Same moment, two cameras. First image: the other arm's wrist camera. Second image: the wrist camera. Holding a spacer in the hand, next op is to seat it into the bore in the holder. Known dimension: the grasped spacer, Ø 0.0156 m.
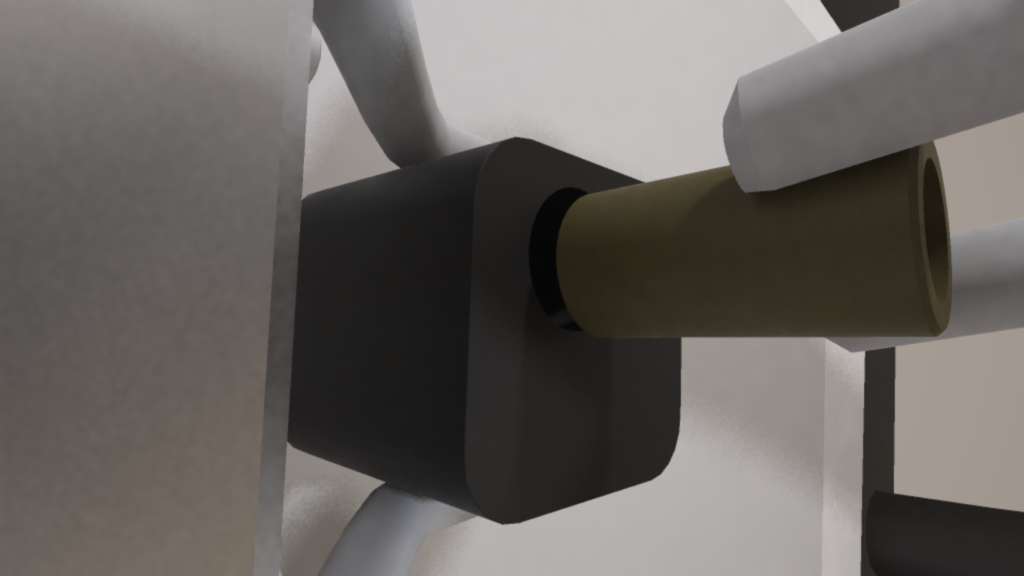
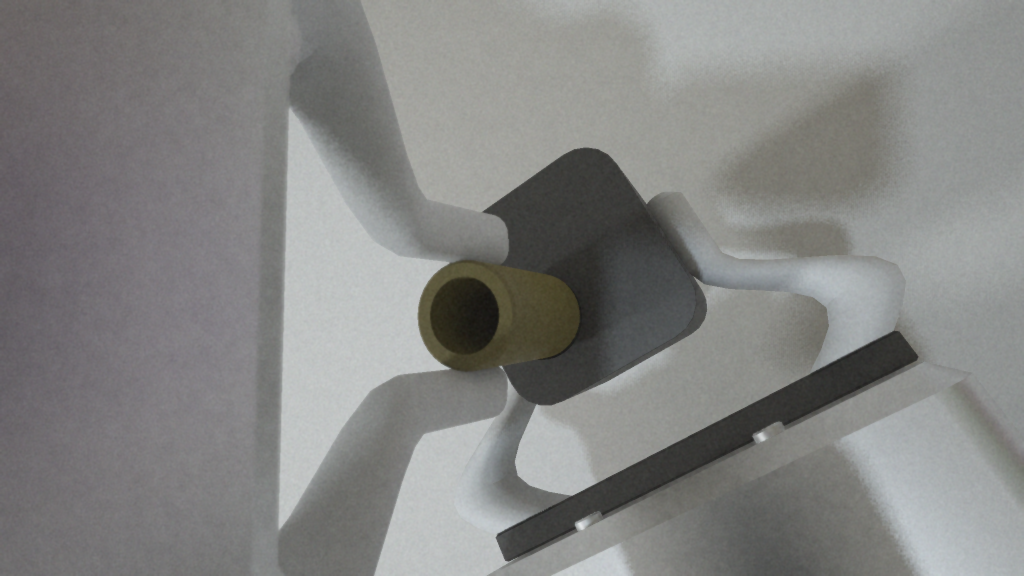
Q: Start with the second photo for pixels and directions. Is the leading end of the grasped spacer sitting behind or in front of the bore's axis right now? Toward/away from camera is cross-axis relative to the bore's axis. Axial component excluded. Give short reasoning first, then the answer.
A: The second photo: tip at (539, 315), bore at (540, 317)
The first photo: tip at (601, 265), bore at (577, 259)
Let g be the gap along the axis, d the offset away from the second photo's camera, and s the offset downward in the second photo
s ≈ -0.3 mm
In the second photo it looks 0.3 mm out along the axis: 0.31 g + 0.95 d = 0.3
In the first photo it looks 2.6 mm out along the axis: 0.79 g + 0.4 d - 0.46 s = 2.6
Solving: g = 3.5 mm, d = -0.8 mm
Final answer: In front
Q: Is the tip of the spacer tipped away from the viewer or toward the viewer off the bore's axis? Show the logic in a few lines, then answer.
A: If it were straight, the spacer would be seen about 18° from end-on
It's seen about 21° from end-on
Its back end leans 21 - 18 = 3° away from the viewer, so its tip points toward the viewer
Final answer: Toward
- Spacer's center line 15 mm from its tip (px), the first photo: (739, 251)
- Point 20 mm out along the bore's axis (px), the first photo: (755, 247)
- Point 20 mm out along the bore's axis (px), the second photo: (501, 315)
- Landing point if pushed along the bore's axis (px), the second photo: (545, 316)
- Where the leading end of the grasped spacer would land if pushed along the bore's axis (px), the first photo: (575, 267)
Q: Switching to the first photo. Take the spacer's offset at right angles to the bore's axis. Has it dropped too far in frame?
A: Yes
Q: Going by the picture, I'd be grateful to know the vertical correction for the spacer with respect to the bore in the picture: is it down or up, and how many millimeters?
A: Up, 0.9 mm
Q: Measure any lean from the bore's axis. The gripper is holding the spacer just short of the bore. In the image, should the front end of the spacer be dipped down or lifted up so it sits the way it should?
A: up
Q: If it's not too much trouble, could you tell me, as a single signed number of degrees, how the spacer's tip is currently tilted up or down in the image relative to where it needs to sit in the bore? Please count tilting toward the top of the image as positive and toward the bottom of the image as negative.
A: -2°
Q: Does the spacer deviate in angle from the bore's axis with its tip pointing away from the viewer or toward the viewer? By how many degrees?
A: 1° toward
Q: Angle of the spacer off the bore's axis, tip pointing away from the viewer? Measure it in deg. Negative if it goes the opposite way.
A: -1
